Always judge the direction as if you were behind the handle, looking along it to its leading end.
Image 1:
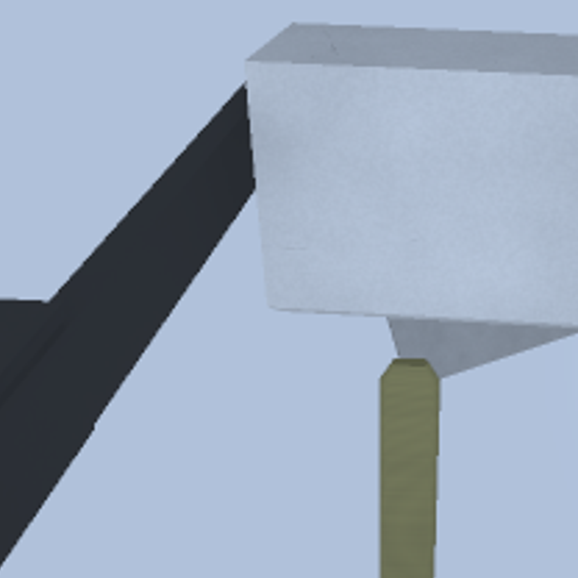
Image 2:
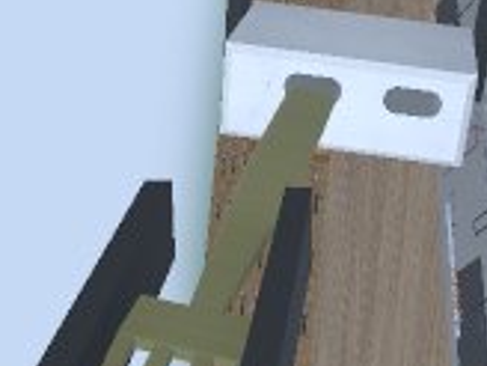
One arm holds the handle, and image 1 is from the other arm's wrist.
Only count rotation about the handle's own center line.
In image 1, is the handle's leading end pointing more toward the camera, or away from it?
toward
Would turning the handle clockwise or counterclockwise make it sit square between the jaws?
counterclockwise
